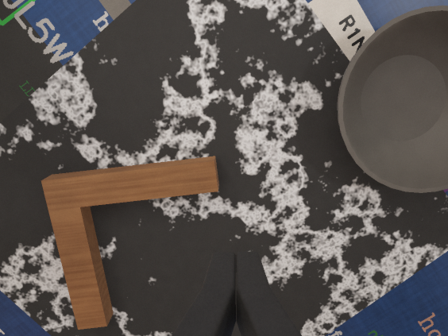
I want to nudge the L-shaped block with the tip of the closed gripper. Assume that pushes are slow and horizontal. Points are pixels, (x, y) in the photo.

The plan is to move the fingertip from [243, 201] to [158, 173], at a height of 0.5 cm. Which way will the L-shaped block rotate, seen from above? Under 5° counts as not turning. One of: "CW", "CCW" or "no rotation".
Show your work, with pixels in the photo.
In the photo, it goes mostly left.
The center of mass is at [110, 221].
The push's line passes above the center of mass.
Pushing left, above the center of mass, turns it counterclockwise.
Answer: CCW
